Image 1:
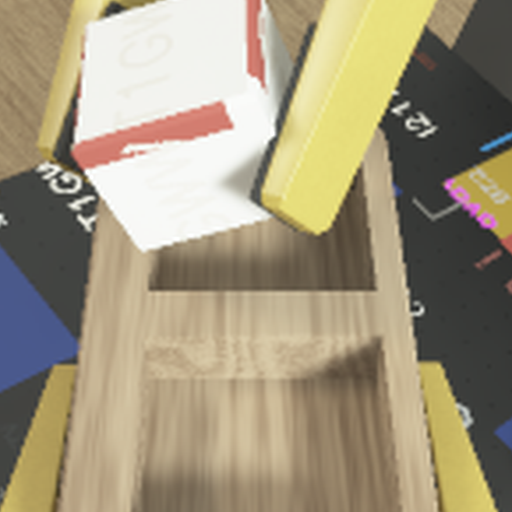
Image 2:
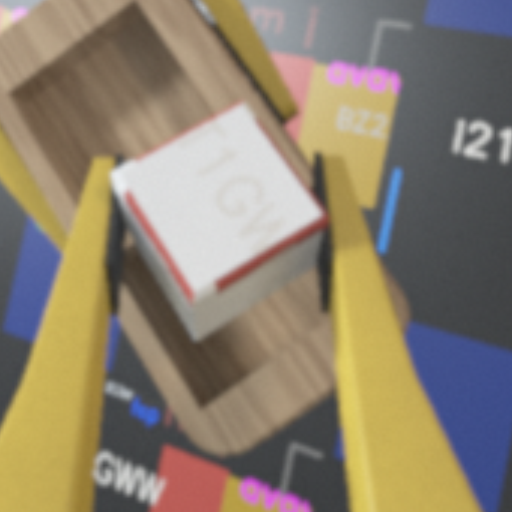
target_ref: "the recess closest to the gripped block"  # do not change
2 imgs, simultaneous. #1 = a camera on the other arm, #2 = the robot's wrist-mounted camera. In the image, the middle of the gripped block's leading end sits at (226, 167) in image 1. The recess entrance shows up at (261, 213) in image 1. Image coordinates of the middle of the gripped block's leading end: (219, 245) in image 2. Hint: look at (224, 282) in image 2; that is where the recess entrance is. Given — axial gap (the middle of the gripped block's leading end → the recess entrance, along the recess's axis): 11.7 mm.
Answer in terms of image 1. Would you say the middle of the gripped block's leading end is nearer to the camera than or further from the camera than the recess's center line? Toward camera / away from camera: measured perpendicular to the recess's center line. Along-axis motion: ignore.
nearer

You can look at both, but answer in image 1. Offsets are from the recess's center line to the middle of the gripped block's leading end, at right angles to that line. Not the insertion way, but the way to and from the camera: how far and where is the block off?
3.5 mm too close to the camera

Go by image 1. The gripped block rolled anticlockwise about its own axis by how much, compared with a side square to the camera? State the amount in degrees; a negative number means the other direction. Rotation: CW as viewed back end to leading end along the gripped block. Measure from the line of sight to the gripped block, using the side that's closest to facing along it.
-20

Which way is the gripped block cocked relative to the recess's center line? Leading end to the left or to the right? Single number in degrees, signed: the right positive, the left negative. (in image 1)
20

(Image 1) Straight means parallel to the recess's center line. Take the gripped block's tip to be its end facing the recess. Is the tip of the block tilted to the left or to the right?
The tip is tilted to the right.

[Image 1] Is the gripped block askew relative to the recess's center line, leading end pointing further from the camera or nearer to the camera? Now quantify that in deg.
7° further

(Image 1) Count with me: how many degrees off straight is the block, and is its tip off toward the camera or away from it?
7 degrees, away from the camera.

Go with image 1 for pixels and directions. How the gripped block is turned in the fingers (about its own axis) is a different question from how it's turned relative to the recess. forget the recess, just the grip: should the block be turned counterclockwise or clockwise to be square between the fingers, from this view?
clockwise

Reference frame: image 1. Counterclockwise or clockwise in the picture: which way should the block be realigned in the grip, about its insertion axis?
clockwise

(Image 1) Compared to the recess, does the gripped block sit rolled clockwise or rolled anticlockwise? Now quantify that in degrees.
0°

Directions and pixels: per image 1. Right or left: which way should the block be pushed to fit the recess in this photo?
It should be pushed to the right.

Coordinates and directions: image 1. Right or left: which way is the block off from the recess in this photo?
It's off to the left.

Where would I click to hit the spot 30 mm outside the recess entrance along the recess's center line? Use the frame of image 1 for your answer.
(262, 39)

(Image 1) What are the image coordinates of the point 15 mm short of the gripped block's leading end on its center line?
(182, 91)

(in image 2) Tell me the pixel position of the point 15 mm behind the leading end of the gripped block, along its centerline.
(219, 210)

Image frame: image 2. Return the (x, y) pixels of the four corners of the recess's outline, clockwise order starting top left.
(108, 260), (246, 160), (347, 306), (200, 410)

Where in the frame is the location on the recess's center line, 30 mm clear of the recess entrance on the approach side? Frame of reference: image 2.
(175, 275)

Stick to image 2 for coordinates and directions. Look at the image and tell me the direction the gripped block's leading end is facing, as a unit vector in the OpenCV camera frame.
[-0.02, 0.50, 0.87]

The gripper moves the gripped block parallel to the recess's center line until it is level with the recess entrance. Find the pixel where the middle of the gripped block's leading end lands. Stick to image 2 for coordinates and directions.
(235, 250)

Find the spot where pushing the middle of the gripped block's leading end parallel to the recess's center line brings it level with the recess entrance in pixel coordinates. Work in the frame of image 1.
(227, 230)

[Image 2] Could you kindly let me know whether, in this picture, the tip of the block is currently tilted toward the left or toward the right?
The tip is tilted toward the left.
